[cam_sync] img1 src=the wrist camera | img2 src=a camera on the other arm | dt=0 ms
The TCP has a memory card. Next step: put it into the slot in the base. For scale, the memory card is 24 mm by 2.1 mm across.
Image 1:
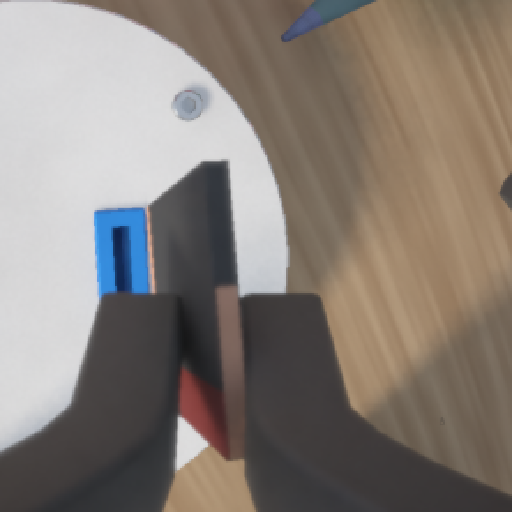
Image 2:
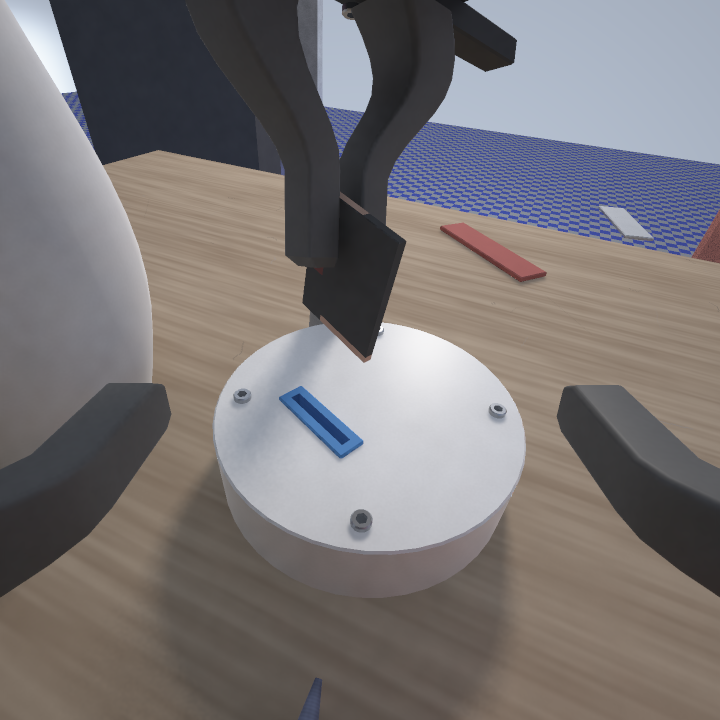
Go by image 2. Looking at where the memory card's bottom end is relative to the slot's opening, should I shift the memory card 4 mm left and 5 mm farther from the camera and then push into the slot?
No. Tilt the memory card's rear end 7 degrees left and 8 degrees farther from the camera, pivoting on its leading end. Then make that move, and push it straight in.
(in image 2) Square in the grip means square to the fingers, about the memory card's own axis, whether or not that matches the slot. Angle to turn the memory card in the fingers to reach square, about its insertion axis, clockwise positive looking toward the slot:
+5°
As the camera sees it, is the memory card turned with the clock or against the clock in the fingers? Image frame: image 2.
against
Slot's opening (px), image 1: (124, 296)
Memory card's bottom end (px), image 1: (161, 302)
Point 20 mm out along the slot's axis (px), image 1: (141, 322)
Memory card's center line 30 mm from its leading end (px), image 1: (222, 311)
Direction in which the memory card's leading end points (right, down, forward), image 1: [-0.23, 0.04, 0.97]
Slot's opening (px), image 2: (319, 417)
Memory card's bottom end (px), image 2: (334, 330)
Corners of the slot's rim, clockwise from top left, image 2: (291, 397), (299, 393), (350, 439), (342, 445)
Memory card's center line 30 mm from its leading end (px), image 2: (357, 218)
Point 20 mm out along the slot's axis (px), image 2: (319, 367)
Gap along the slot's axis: 36 mm
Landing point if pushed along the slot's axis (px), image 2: (331, 430)
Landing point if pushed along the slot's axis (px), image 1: (124, 259)
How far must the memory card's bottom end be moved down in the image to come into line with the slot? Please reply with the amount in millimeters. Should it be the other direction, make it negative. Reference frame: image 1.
7
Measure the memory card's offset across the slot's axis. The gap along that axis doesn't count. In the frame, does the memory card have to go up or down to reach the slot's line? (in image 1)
It has to go down in the frame.
